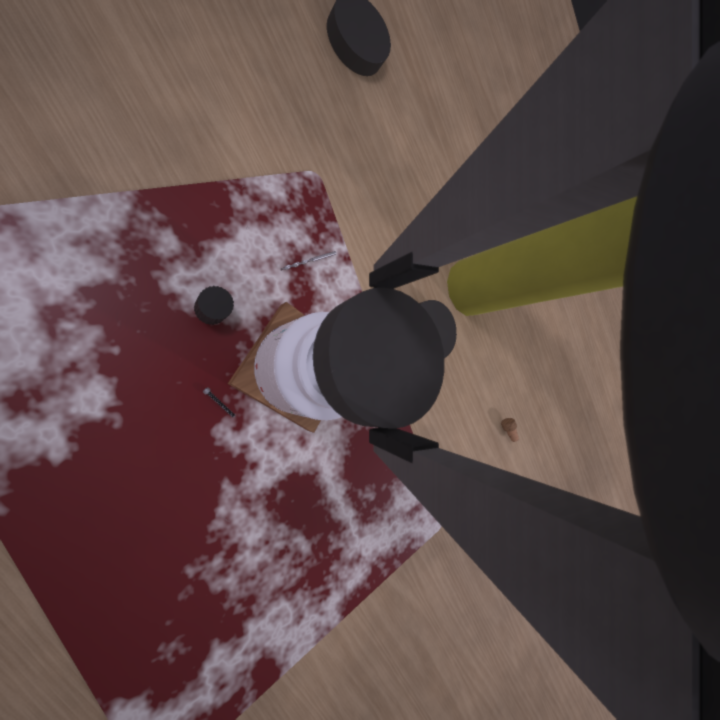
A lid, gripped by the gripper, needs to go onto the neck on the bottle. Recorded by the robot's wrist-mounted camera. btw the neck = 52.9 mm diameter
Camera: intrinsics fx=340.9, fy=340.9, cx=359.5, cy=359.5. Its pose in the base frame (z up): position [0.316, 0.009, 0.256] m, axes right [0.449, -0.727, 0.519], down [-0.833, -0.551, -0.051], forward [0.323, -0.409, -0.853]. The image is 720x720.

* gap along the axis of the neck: 49.9 mm
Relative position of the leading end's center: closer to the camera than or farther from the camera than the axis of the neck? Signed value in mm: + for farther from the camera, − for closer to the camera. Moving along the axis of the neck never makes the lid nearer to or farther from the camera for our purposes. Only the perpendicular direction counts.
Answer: -10.1
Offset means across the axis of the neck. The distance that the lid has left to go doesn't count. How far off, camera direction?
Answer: 10.1 mm too close to the camera.
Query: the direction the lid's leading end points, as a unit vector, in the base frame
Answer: [-0.06, -0.04, -1.00]
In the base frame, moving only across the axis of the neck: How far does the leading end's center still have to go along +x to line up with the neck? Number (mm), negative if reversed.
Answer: 5.7
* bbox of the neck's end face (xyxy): [300, 322, 375, 407]
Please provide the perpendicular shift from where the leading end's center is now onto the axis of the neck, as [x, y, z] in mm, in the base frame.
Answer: [5.7, -8.3, 0.0]
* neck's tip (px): (340, 364)
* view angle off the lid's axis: 34 degrees
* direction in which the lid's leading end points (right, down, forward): [-0.52, 0.12, 0.85]
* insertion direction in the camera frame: [-0.52, 0.05, 0.85]
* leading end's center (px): (372, 360)
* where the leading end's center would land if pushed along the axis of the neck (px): (324, 365)
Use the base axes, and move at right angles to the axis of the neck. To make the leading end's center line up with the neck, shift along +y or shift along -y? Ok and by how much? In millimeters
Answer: -y, 8.3 mm
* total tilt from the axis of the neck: 4 degrees
